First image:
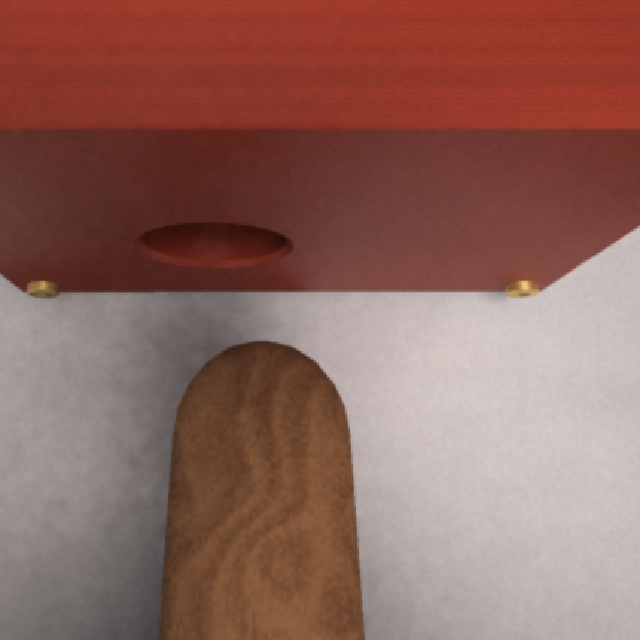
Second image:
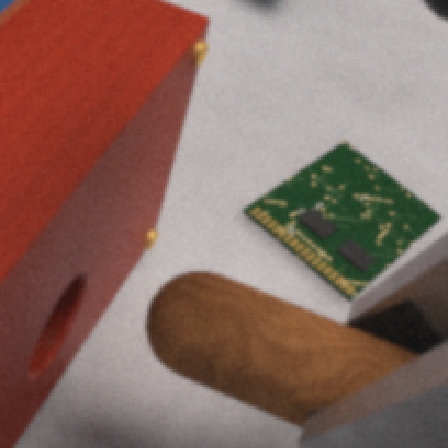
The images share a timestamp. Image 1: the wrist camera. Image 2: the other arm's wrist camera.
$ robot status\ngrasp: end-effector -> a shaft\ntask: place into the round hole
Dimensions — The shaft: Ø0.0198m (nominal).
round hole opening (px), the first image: x=214, y=247
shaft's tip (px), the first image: x=261, y=345
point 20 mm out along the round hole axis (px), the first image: x=208, y=403
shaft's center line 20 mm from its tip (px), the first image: x=261, y=550
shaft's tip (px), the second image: x=151, y=305
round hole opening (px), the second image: x=58, y=326
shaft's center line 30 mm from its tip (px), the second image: x=304, y=368
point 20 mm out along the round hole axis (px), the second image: x=152, y=373
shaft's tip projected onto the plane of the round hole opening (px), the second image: x=81, y=271
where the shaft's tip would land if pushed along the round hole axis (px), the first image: x=261, y=226

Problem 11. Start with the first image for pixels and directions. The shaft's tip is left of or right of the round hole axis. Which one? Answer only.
right

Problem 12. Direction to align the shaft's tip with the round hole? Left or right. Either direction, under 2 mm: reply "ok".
left

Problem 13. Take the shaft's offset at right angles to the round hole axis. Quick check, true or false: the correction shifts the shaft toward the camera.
False

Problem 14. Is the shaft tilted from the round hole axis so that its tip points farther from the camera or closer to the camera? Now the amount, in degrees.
farther, 6 degrees

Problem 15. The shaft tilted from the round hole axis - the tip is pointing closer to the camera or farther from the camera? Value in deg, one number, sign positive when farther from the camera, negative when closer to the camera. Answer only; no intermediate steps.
6
